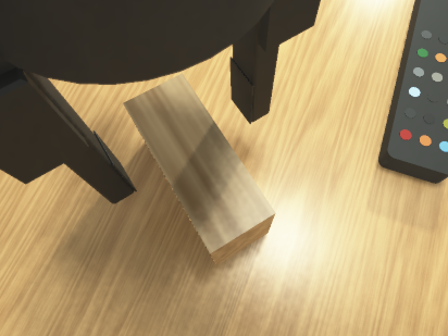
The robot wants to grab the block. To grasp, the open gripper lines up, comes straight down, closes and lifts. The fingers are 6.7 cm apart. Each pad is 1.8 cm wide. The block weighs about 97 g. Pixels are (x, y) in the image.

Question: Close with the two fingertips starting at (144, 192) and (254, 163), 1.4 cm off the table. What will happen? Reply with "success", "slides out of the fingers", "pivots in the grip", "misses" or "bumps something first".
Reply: success
